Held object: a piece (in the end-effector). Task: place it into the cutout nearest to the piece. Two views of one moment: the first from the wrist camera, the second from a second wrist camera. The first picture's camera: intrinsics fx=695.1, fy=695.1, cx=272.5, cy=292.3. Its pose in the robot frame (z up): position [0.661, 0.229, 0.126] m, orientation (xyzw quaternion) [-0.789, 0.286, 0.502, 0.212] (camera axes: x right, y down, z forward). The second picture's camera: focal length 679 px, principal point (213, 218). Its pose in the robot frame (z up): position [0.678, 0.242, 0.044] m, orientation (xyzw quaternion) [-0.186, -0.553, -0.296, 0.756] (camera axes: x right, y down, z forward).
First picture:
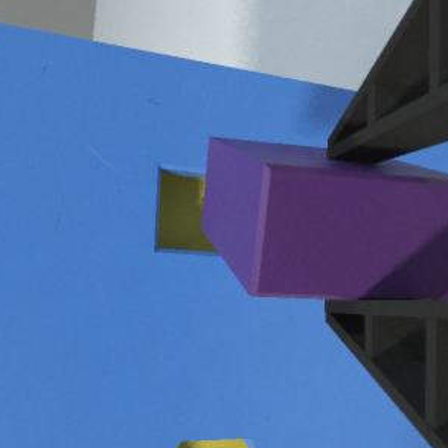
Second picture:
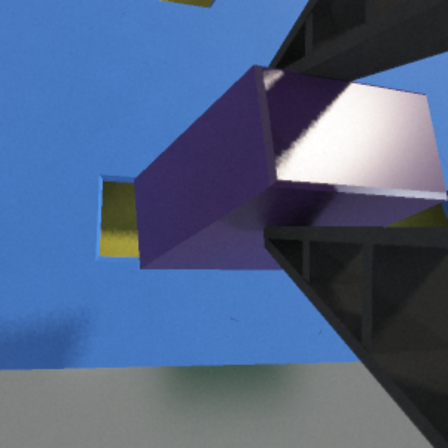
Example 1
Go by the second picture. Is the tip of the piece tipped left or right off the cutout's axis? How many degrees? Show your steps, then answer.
Tip at (208, 227)
30 mm back along its center line: (313, 162)
If it were straight, that would be at (284, 228)
The difference has a component of 34.8 px right
At about 7.18 px/mm, that's 34.8 / 7.18 = 4.8 mm
Its rear end leans asin(4.8 / 30) = 9° that way, so its tip points left
Final answer: 9 degrees left
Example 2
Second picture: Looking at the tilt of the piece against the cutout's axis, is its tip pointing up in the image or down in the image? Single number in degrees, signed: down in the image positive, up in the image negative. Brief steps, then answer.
Tip at (208, 227)
30 mm back along its center line: (313, 162)
If it were straight, that would be at (284, 228)
The difference has a component of 67.8 px up in the image
At about 7.9 px/mm, that's 67.8 / 7.9 = 8.6 mm
Its rear end leans asin(8.6 / 30) = 17° that way, so its tip points down in the image
Final answer: 17
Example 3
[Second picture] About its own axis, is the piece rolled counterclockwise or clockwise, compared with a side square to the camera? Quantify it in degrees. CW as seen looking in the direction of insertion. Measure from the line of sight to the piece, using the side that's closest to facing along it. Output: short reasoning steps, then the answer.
Across its tip, its midline runs from (204, 190) to (212, 266)
Square to the camera, that would run from (187, 194) to (230, 261)
So it's rolled about 30° clockwise
Final answer: 30 degrees clockwise
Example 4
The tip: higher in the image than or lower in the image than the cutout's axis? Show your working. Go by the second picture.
Tip at (208, 227), cutout at (167, 221)
Gap along the axis ≈ 26.8 mm
Pushed straight in, it lands at (167, 227)
Its miss has a component of 6.1 px down in the image
Scale that way ≈ 4.91 px/mm
Offset = 6.1 / 4.91 = 1.2 mm
Final answer: Lower
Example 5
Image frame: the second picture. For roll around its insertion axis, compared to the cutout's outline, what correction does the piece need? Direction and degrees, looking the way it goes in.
Clockwise 2°
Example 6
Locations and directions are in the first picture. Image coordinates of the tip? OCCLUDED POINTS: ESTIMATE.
(283, 189)
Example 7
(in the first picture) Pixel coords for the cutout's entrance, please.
(226, 214)
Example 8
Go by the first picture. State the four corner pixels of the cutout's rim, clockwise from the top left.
(162, 167), (288, 183), (285, 257), (158, 247)
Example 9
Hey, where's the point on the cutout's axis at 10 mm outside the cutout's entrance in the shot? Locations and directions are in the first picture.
(244, 208)
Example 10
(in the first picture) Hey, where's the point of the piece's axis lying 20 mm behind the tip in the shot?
(319, 210)
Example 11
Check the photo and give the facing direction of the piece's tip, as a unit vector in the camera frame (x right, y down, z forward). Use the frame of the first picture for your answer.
[-0.24, -0.28, 0.93]
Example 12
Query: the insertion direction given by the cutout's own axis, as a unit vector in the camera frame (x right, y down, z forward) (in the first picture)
[-0.41, 0.00, 0.91]
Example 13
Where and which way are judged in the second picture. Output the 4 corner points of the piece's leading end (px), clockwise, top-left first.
(136, 185), (266, 194), (276, 267), (142, 266)
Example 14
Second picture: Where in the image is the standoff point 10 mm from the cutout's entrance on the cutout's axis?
(181, 220)
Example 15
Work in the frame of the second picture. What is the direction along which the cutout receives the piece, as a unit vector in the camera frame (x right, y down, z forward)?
[-0.32, 0.01, 0.95]
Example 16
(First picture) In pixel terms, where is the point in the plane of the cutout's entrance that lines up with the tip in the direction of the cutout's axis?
(226, 208)
